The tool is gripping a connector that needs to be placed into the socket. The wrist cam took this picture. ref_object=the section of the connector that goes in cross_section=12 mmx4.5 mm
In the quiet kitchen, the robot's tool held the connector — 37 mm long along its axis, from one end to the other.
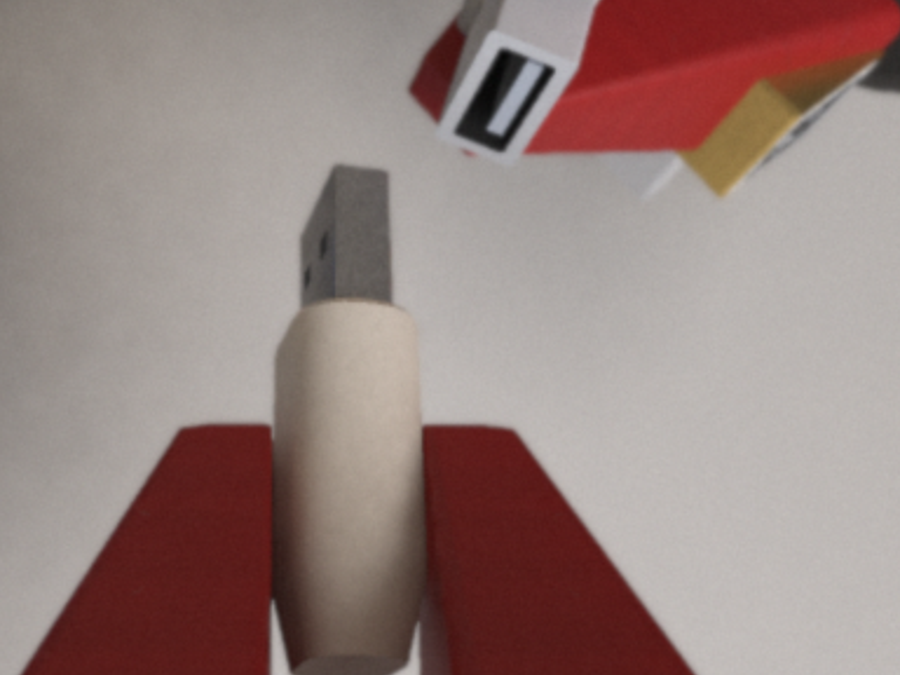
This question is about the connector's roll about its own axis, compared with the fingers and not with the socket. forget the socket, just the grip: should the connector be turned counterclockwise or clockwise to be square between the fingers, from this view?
counterclockwise

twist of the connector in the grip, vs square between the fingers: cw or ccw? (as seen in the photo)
cw

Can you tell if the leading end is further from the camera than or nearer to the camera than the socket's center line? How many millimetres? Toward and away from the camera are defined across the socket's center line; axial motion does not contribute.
4.1 mm further

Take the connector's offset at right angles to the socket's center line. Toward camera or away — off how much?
4.1 mm away from the camera.

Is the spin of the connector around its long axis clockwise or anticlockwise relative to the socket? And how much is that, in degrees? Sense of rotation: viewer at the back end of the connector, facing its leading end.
1 degree clockwise

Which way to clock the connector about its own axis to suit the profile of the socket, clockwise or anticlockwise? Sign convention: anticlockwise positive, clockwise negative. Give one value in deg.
1

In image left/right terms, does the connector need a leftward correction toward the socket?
No

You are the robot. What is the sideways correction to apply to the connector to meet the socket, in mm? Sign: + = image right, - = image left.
+9.8 mm

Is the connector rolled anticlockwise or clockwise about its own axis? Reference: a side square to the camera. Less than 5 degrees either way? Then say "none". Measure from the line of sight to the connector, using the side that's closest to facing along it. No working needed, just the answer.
Clockwise

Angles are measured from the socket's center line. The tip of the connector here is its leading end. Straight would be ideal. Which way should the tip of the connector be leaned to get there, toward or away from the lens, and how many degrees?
Away from the lens, 2°

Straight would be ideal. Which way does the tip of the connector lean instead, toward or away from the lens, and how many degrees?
Toward the lens, 2°

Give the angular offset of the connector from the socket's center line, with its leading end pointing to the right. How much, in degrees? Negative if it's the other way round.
-18

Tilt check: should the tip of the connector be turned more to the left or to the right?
right

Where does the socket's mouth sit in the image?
(502, 102)

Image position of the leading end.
(342, 204)

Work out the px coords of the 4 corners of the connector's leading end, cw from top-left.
(333, 161), (389, 168), (349, 242), (299, 236)

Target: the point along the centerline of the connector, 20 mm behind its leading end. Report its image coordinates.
(345, 433)

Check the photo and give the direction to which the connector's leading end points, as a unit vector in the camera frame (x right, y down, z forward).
[0.01, -0.88, 0.47]

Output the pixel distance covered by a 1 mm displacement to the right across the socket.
12.0

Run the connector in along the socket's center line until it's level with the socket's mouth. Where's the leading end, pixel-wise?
(382, 97)
